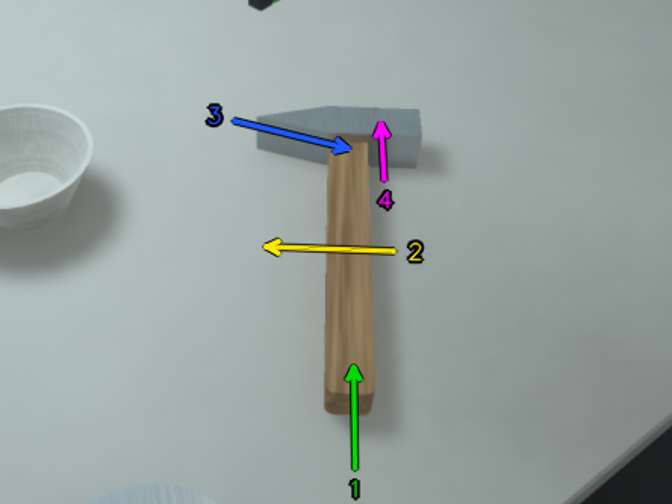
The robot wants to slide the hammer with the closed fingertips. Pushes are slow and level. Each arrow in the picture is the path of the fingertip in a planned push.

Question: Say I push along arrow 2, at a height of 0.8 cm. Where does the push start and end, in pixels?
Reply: From (394, 251) to (266, 246)

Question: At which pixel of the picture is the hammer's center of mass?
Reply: (352, 148)

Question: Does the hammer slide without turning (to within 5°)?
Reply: No
